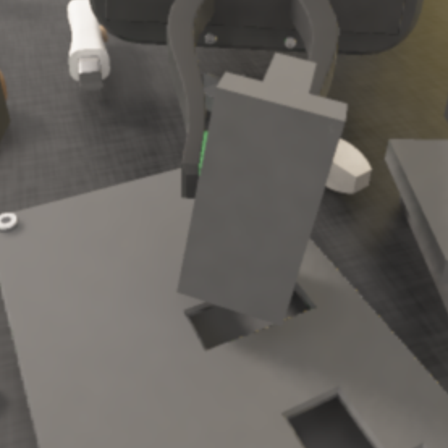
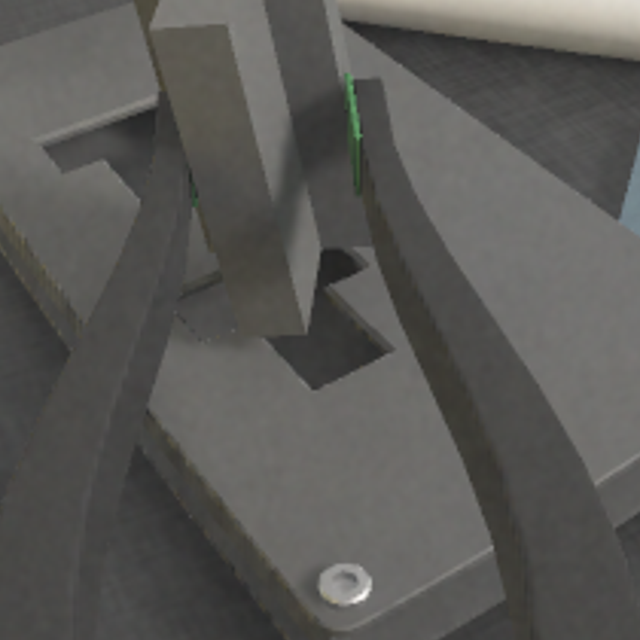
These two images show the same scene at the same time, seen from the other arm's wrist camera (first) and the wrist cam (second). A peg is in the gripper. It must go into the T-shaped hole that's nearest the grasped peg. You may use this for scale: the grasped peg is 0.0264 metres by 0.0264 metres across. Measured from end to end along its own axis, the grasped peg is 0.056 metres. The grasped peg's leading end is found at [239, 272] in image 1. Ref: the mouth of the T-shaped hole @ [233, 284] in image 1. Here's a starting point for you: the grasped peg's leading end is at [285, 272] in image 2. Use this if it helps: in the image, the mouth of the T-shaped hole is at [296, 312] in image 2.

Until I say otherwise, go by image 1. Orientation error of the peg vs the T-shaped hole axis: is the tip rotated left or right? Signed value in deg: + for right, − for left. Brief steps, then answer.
Tip at [239, 272]
50 mm back along its center line: [282, 104]
If it were straight, that would be at [250, 106]
The difference has a component of 31.6 px right
At about 4.55 px/mm, that's 31.6 / 4.55 = 6.9 mm
Its tail end leans asin(6.9 / 50) = 8° that way, so its tip points left
Answer: -8

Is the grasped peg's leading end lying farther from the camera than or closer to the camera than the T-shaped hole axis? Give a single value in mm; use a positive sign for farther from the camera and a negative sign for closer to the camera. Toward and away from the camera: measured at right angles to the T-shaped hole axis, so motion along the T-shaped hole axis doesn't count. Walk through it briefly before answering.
Image 1: tip at [239, 272], T-shaped hole at [233, 284]
Image 2: tip at [285, 272], T-shaped hole at [296, 312]
Let g be the gap along the axis, d the offset away from image 1's camera, and s the offset to the right in image 1
s ≈ 1.4 mm
In image 1 it looks 2.9 mm out along the axis: 0.69 g + 0.73 d = 2.9
In image 2 it looks 6.3 mm out along the axis: 0.73 g - 0.68 d = 6.3
Solving: g = 6.6 mm, d = -2.2 mm
Answer: -2.2

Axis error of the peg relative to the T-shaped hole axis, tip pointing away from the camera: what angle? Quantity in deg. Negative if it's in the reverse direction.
-3

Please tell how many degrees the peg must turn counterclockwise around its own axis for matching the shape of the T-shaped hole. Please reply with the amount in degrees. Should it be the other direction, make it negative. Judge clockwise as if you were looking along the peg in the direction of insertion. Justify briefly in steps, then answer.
Across its tip, its midline runs from [191, 257] to [289, 288]
Matched to the T-shaped hole, that would run from [194, 283] to [282, 263]
So it's rolled about 40° clockwise
Answer: 40

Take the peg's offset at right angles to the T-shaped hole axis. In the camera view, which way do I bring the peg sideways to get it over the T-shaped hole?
To the left

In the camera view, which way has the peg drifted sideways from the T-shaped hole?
To the right
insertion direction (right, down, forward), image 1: [-0.03, 0.87, 0.49]
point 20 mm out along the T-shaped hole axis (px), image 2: [291, 213]
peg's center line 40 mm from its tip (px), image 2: [232, 67]
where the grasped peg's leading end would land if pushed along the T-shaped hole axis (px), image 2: [287, 303]
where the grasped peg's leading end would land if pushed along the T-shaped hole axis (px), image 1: [238, 290]
